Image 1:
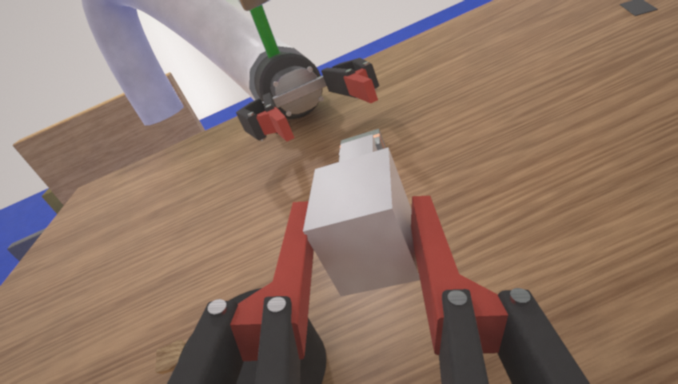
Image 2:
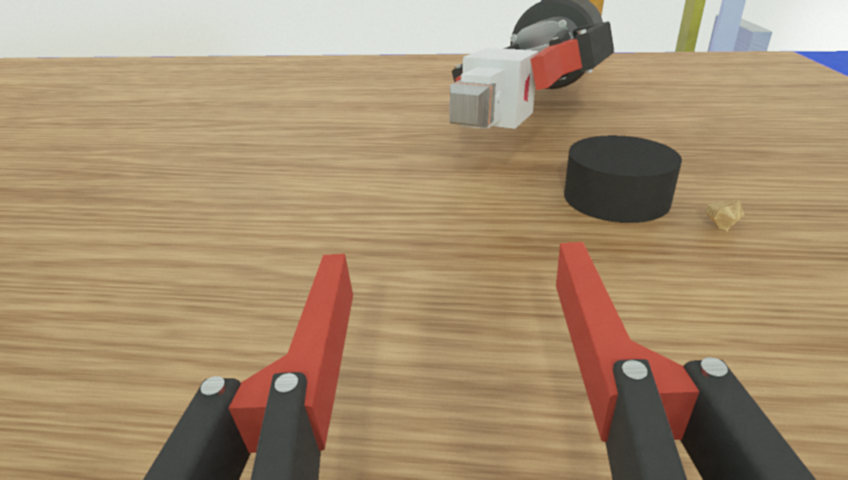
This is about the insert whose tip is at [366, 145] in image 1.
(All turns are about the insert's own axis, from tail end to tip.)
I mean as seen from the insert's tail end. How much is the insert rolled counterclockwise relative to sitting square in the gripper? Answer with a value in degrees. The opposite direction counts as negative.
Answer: 17
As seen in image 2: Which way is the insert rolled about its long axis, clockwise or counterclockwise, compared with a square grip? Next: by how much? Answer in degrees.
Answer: 17° clockwise
